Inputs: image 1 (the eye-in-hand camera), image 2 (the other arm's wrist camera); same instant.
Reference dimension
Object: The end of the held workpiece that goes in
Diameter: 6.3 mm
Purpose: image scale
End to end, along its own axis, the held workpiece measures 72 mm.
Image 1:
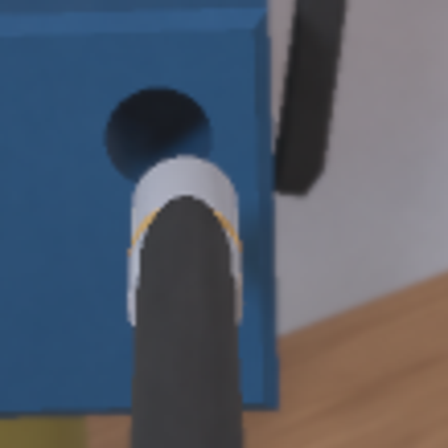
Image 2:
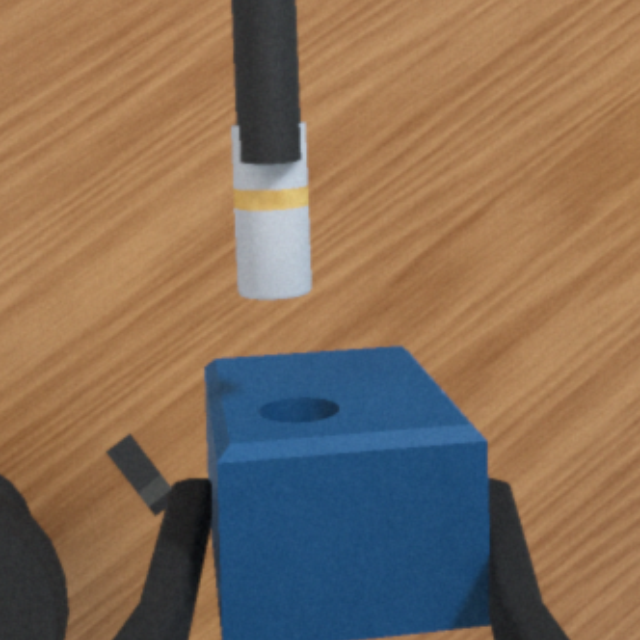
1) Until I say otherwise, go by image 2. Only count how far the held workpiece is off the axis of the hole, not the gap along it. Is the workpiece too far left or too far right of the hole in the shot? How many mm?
Left, 1.8 mm
